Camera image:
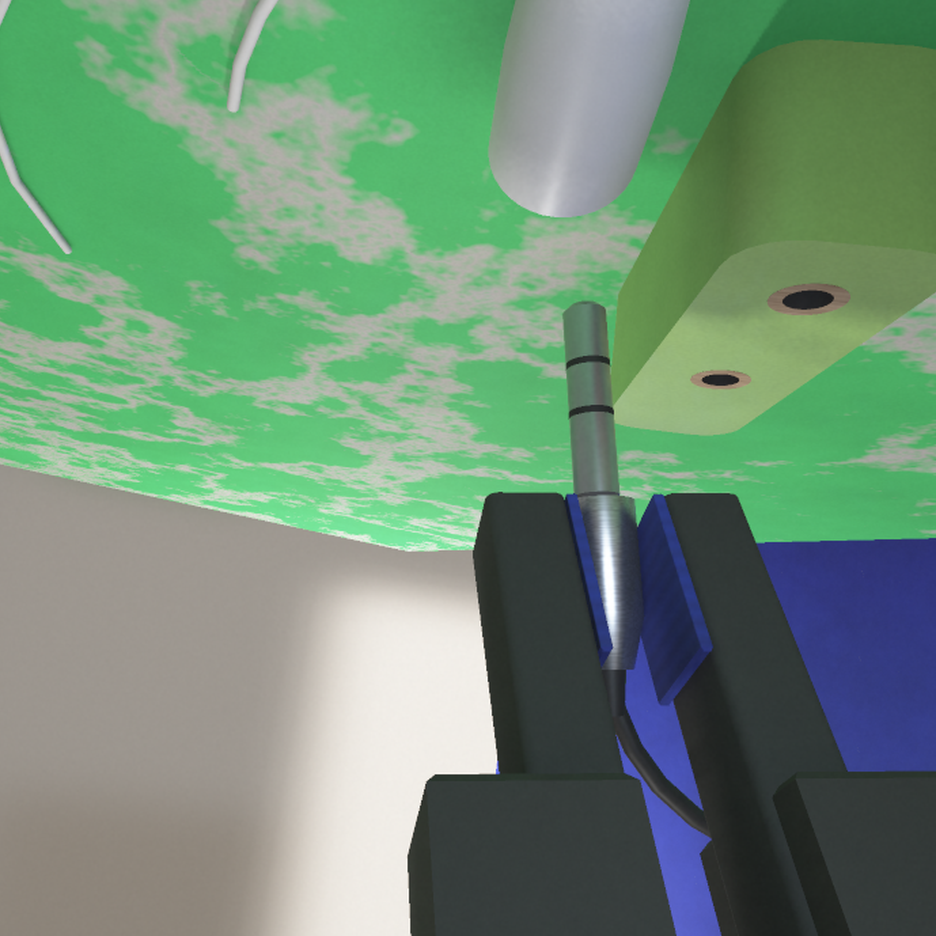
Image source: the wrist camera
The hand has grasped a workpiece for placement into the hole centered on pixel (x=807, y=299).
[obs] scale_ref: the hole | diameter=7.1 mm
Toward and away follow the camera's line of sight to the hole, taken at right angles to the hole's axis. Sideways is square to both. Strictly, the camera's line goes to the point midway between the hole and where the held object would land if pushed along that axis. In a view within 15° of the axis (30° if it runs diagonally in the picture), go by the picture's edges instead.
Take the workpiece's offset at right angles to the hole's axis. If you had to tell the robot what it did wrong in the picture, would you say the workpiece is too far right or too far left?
I'd say it's too far left.
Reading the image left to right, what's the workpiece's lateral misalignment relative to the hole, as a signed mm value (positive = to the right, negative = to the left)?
-31.8 mm
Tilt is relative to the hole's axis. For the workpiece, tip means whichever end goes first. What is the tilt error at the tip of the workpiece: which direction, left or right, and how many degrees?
Left, 9°
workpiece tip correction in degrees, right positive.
9
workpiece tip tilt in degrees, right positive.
-9
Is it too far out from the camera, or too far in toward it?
Too far in toward the camera, 15.5 mm.
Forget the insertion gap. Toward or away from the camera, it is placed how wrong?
Too much toward the camera
